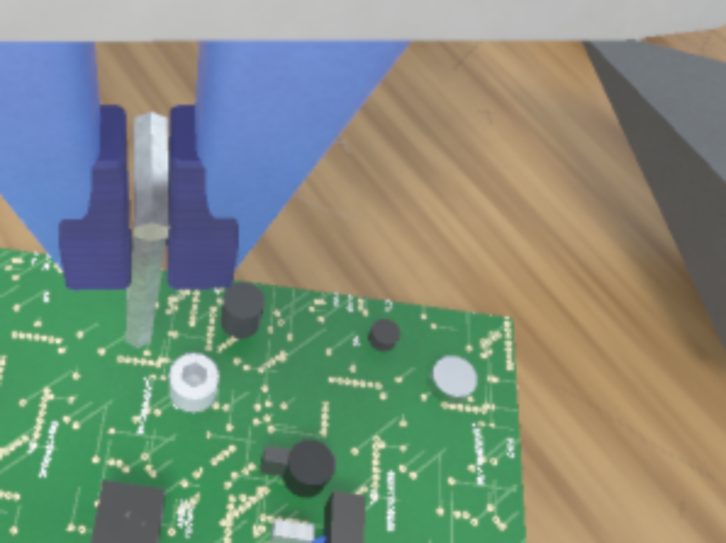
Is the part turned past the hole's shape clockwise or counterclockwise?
counterclockwise
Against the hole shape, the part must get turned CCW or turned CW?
CW
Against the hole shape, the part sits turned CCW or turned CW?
CCW
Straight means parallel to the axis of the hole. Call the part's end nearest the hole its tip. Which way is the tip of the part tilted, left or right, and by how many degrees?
Left, 3.4 degrees
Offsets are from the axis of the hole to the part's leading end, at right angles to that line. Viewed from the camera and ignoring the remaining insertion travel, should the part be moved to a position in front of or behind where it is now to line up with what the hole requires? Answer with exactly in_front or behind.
in_front
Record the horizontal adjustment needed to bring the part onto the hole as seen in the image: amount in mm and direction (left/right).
8.5 mm right
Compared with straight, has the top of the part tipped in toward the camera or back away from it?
It has tipped 3.8 degrees in toward the camera.
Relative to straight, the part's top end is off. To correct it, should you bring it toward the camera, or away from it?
away
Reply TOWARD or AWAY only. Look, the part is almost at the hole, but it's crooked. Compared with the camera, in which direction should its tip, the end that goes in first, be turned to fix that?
TOWARD
